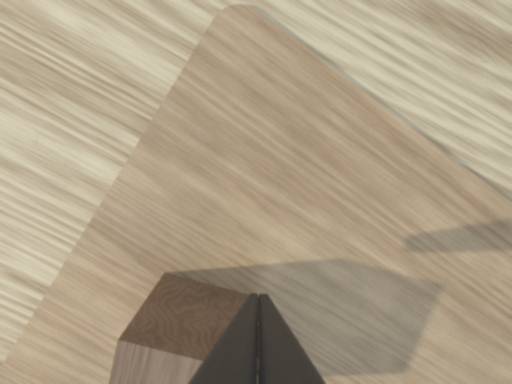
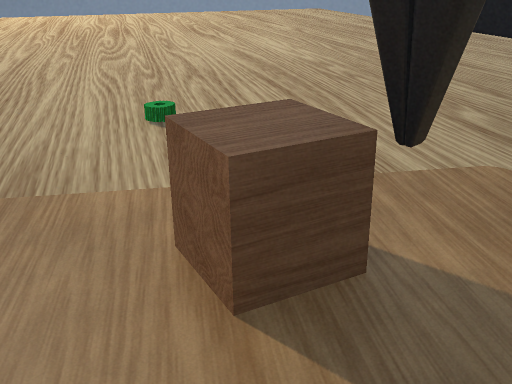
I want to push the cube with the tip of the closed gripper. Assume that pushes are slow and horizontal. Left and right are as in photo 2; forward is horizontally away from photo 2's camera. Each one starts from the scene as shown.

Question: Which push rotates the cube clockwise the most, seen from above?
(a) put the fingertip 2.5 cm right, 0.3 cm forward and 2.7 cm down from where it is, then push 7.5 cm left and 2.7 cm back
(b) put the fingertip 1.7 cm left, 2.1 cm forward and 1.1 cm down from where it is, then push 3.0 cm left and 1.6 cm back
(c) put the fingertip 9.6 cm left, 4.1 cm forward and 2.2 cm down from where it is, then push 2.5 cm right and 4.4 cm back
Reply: (a)
